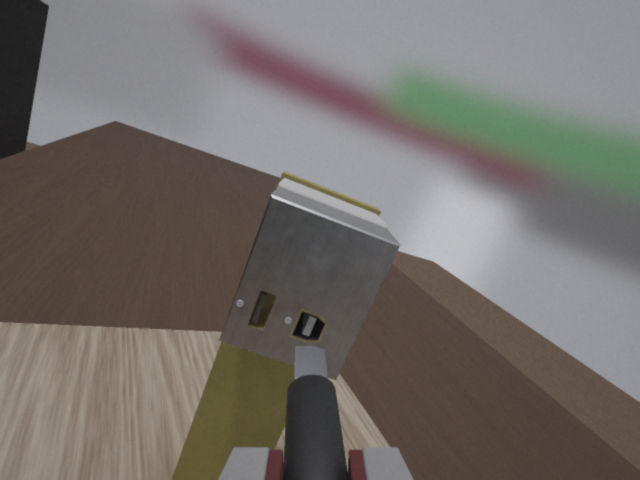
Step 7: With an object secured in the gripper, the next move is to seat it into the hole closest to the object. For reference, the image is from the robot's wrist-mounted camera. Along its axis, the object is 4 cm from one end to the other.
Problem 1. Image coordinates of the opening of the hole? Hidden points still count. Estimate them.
(309,327)
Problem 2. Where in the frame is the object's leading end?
(309,359)
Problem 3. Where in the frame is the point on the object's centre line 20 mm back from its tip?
(312,421)
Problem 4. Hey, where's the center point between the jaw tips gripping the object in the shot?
(315,476)
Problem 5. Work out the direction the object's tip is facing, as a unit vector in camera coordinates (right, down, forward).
[-0.05, -0.28, 0.96]
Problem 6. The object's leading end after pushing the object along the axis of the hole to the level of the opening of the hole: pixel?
(310,324)
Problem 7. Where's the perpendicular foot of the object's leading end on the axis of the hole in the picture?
(308,362)
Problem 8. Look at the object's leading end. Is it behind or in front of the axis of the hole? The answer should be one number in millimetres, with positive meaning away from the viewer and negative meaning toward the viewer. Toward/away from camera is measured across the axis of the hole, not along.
-1.0
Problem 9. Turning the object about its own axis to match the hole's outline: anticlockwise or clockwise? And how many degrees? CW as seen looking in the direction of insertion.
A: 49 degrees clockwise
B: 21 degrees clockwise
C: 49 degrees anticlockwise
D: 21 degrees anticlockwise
B
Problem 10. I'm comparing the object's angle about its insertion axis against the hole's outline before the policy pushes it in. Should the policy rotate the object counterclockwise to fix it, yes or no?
No.
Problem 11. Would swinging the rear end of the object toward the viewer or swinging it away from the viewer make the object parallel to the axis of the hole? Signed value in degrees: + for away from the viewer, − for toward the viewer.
-1
